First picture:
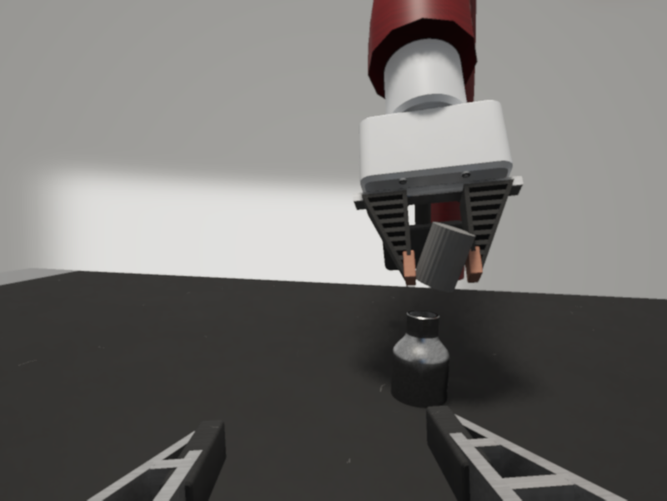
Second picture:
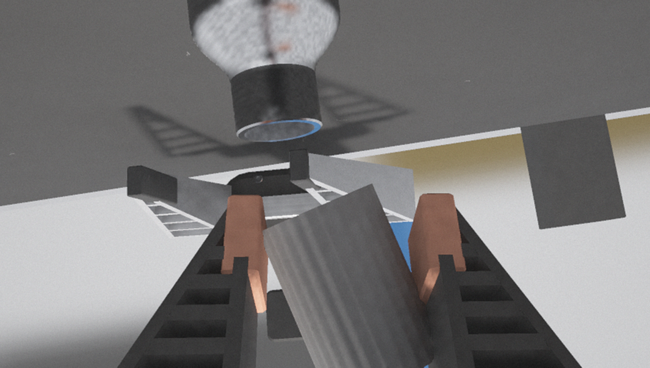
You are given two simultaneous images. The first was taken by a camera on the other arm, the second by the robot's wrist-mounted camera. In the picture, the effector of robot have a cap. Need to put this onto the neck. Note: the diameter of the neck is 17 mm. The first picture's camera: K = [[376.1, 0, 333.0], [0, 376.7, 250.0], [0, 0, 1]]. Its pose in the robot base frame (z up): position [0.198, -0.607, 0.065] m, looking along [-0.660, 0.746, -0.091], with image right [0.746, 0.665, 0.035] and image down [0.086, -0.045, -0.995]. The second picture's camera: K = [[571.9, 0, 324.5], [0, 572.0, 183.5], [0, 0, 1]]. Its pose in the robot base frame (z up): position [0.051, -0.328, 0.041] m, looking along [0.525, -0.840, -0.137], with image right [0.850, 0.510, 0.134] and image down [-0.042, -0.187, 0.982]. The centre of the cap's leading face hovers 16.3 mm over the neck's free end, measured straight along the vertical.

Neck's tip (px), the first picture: (423,314)
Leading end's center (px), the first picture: (433,283)
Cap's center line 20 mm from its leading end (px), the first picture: (446,249)
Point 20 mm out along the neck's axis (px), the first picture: (425,277)
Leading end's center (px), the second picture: (315,208)
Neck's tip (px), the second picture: (279,131)
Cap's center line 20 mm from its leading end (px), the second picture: (358,308)
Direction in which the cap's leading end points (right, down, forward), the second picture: [-0.40, -0.92, 0.04]
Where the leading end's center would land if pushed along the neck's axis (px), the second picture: (303,122)
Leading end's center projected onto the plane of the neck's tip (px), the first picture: (431,312)
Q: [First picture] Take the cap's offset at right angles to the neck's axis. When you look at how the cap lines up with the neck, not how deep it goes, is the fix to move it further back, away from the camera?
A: No
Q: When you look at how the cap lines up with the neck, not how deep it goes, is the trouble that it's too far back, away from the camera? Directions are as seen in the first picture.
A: Yes
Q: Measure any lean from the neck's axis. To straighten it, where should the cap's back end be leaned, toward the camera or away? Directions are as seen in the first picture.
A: It should be leaned away from the camera.
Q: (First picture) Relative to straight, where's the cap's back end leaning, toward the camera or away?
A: It's leaning toward the camera.
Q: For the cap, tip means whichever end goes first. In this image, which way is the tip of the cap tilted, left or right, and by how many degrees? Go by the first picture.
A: Left, 16 degrees
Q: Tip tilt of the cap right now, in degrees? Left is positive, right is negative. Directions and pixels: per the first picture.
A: +16°
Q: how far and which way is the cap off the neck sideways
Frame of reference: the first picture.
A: 4.6 mm right
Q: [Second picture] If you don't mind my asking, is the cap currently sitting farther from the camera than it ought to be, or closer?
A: closer
